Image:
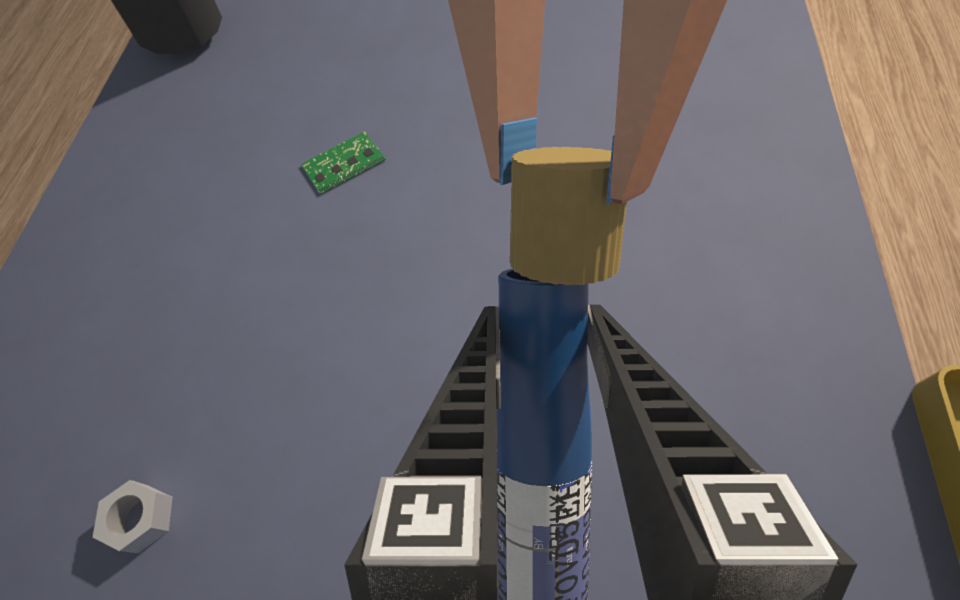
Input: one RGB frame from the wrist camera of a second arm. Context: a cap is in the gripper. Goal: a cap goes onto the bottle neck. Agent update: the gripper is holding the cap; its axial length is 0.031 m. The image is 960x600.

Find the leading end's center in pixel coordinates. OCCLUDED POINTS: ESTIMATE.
(563, 263)
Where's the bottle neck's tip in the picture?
(543, 273)
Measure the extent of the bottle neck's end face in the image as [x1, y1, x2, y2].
[500, 265, 586, 283]
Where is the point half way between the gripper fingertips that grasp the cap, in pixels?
(567, 187)
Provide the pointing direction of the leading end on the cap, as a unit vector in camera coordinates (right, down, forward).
[0.00, 0.91, 0.42]
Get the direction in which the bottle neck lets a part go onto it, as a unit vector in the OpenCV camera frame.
[0.02, 0.97, 0.24]
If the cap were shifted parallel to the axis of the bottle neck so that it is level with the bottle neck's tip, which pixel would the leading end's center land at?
(563, 274)
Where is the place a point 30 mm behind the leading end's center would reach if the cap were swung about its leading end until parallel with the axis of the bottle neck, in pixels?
(565, 158)
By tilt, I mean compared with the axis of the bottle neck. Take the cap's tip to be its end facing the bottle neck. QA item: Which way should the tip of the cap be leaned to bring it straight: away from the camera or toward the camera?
The tip should be leaned 10.6° toward the camera.
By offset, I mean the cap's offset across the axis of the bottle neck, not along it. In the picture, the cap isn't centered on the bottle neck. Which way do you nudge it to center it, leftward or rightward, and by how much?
Leftward, 6 mm
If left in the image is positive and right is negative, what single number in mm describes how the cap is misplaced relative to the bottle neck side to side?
-6 mm
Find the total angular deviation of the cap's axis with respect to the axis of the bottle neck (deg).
10.9°
